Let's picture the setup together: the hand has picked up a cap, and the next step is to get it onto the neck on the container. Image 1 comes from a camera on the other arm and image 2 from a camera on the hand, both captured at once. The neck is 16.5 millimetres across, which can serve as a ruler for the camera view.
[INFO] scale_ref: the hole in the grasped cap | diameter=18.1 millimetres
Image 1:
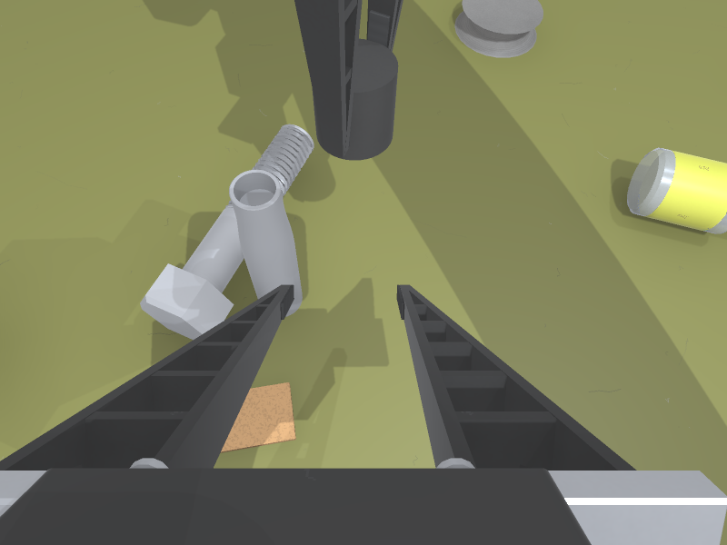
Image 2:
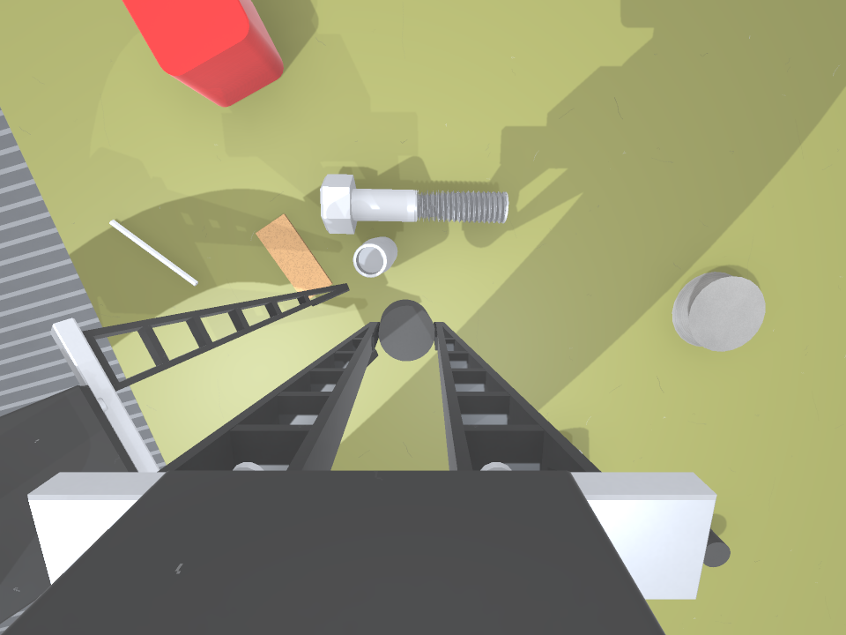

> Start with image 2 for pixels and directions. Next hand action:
Tilt the cap's rear end 3° left and 4° toward the bottom of the picture, pivoting on its leading end. Move the cap 17.3 mm left and 26.9 mm toward the top of the picture. Then slide it straight on.
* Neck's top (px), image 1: (254, 188)
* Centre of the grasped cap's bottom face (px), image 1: (354, 133)
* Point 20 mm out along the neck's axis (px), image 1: (244, 144)
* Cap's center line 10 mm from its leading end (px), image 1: (354, 105)
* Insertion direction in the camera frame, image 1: [-0.05, 0.47, 0.88]
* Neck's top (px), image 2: (370, 260)
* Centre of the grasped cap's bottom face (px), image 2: (405, 324)
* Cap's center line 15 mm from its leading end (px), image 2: (406, 330)
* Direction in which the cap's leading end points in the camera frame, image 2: [-0.08, -0.15, 0.99]
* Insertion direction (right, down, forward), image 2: [-0.02, -0.22, 0.98]
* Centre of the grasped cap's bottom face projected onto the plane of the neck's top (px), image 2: (406, 314)
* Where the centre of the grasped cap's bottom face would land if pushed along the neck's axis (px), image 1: (353, 177)

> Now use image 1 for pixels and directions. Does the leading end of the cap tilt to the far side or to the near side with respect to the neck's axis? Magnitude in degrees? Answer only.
Near side, 5°

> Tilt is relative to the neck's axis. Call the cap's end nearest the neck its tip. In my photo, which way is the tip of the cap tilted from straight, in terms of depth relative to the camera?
Toward the camera
